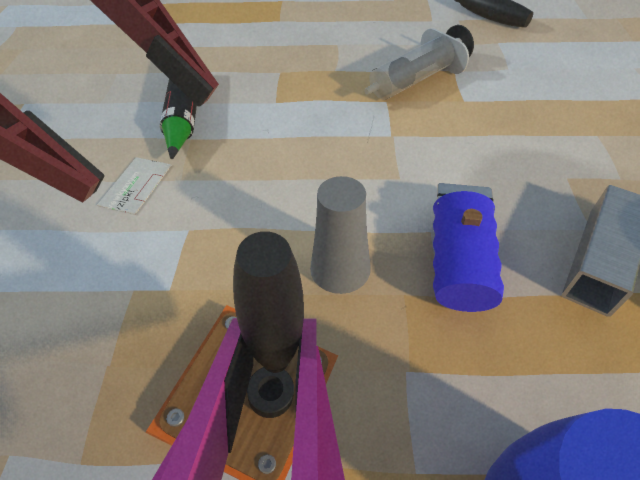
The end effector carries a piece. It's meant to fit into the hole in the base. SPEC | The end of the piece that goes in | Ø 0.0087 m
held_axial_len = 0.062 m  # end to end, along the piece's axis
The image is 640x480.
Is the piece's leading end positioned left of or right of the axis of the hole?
right

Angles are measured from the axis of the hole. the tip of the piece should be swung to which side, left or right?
left

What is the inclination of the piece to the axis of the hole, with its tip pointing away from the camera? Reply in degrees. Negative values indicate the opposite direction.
1
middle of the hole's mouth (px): (270, 388)
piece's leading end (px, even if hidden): (275, 359)
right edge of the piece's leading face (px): (288, 359)
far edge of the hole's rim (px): (271, 375)
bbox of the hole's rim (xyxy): [258, 375, 283, 401]
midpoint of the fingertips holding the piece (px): (277, 336)
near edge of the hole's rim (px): (270, 401)
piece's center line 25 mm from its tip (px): (272, 327)
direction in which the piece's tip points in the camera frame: [-0.04, 0.57, 0.82]
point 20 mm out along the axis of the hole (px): (271, 368)
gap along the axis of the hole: 25.5 mm
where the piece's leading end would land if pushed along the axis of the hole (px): (274, 385)
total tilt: 3 deg
